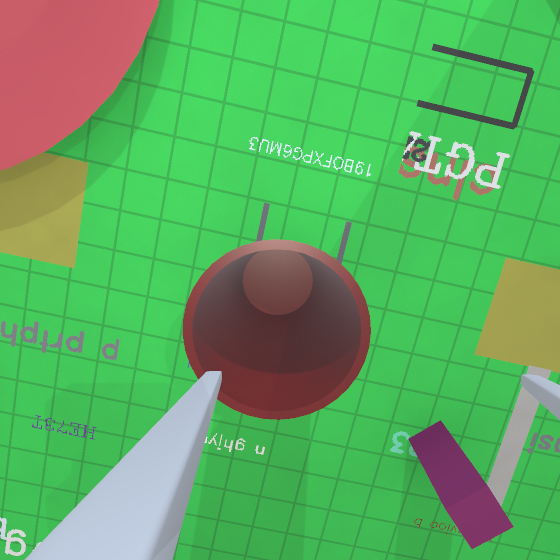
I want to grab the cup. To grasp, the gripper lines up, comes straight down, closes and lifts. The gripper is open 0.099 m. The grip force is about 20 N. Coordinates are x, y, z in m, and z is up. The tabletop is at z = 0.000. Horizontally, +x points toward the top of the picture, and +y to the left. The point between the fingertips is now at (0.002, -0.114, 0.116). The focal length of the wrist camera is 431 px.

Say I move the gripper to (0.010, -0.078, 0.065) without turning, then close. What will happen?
It's held firmly, and lifts cleanly.
